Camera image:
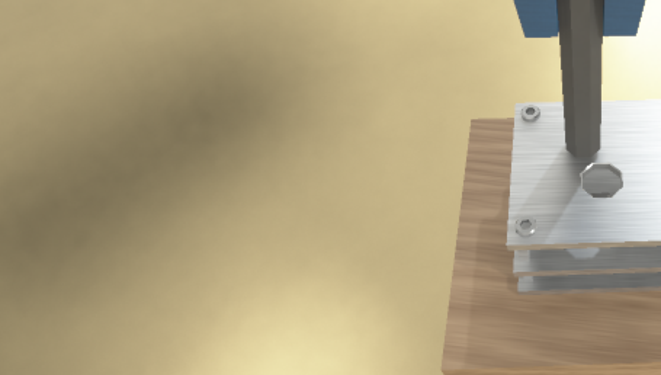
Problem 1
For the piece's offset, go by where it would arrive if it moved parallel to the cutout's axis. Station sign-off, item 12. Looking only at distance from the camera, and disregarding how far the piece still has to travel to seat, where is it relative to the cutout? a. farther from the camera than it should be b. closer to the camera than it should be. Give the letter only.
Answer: a
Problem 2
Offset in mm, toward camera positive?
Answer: -12.3 mm
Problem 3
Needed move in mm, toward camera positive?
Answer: 12.3 mm
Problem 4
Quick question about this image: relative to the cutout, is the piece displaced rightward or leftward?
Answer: It's displaced leftward.
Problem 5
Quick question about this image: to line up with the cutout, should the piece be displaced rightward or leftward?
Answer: It should be displaced rightward.
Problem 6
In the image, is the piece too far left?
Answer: Yes
